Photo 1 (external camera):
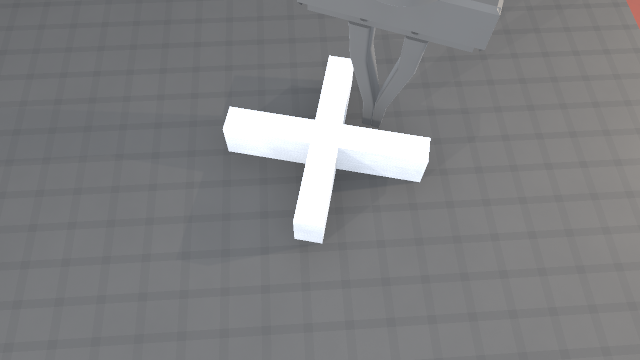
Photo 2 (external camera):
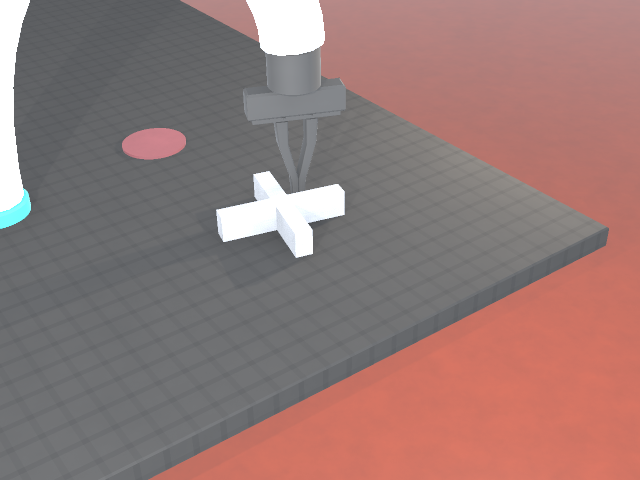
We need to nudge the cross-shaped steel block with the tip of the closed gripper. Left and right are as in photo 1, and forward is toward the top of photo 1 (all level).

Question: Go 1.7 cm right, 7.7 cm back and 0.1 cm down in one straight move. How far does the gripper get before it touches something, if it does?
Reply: About 1.6 cm
